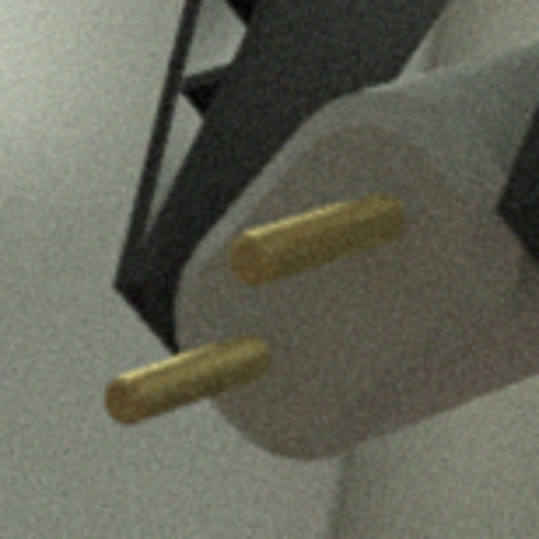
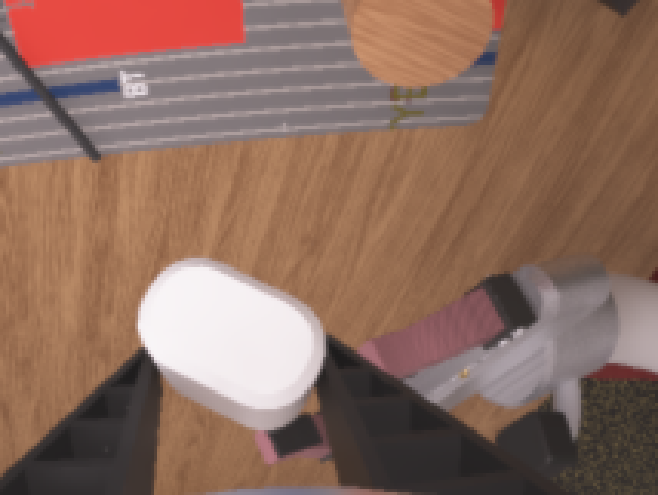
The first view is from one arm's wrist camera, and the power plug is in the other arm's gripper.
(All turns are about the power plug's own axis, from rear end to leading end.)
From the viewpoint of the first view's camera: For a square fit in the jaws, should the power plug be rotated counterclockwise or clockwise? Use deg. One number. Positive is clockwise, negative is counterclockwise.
31

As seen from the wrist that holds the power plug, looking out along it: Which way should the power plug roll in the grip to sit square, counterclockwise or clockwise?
counterclockwise

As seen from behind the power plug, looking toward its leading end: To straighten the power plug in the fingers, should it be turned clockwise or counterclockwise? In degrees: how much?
counterclockwise, 31 deg

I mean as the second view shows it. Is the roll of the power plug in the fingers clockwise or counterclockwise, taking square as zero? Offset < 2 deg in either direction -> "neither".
clockwise
